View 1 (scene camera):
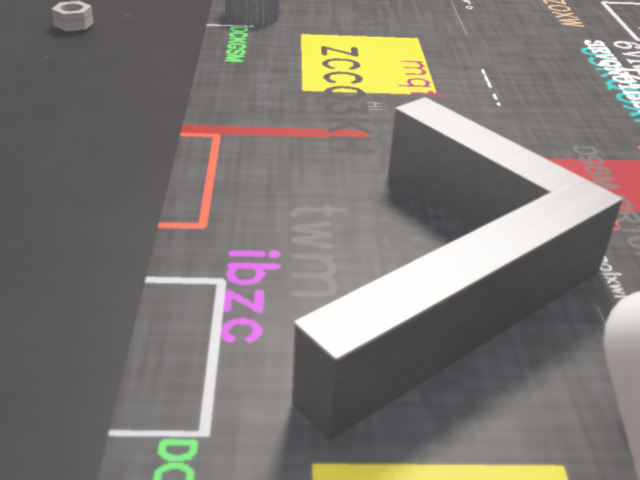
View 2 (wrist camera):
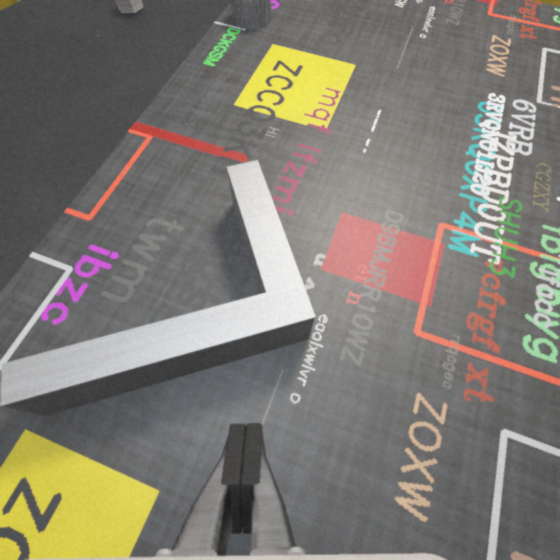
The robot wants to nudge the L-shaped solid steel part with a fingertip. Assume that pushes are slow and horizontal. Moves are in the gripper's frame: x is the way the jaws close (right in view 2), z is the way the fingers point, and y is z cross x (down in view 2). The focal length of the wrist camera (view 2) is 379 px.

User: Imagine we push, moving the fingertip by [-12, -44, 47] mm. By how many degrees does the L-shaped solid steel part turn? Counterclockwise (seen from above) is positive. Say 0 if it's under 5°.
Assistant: 7

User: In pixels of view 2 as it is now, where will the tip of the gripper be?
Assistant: [225, 303]

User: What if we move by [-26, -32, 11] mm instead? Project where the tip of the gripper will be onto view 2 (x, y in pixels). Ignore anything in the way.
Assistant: [183, 364]
